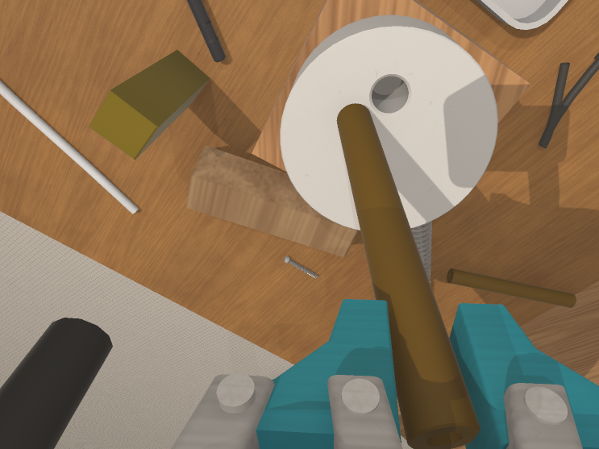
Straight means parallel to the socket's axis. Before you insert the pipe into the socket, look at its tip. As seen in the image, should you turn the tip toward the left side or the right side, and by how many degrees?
The right side, 6 degrees
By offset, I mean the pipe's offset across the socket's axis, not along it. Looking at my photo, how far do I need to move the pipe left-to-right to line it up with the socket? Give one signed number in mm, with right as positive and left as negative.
+11.3 mm
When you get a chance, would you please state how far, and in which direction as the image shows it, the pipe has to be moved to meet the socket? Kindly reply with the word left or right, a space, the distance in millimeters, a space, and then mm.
right 11.3 mm
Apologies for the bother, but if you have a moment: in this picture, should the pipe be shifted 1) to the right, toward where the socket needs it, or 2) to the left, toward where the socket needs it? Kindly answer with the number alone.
1
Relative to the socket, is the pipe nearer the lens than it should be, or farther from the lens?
Farther
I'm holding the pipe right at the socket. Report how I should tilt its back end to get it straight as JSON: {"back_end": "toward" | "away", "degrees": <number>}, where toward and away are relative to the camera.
{"back_end": "toward", "degrees": 10}
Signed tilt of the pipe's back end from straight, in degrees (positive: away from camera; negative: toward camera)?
+10°
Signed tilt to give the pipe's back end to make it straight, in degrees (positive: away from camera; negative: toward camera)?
-10°
